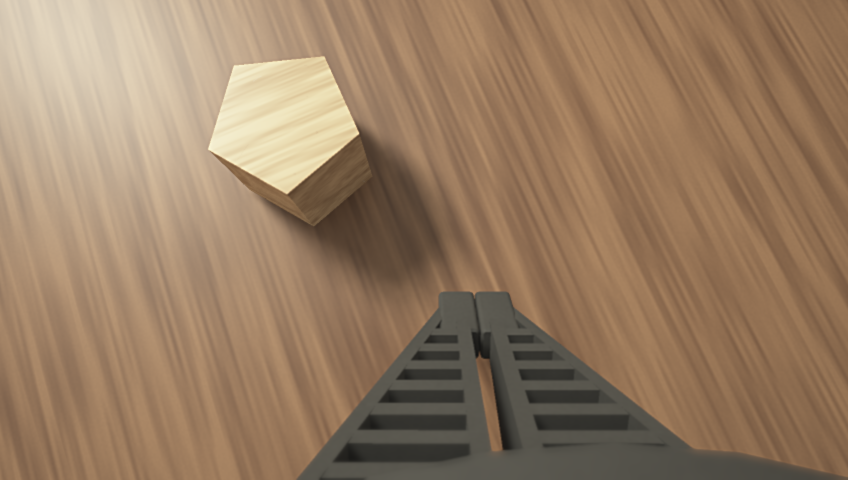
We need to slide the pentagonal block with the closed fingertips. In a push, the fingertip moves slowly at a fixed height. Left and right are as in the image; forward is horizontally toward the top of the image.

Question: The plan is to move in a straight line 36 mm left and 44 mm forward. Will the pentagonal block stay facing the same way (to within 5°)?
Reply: No

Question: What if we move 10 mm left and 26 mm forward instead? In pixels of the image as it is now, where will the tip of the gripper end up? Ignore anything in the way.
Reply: (431, 198)

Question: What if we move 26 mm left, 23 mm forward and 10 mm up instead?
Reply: (361, 198)
